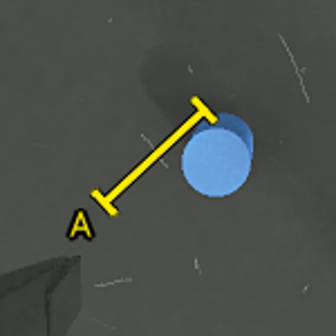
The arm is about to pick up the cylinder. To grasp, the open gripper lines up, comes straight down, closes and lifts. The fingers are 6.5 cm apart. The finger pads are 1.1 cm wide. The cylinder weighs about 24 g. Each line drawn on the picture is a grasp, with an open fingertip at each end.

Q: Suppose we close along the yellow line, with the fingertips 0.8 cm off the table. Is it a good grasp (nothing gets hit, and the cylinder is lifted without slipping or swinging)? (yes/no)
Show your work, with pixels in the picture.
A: Open fingertips: [104, 202] and [204, 110]
Way in: a finger hits the cylinder at [205, 130].
Answer: no
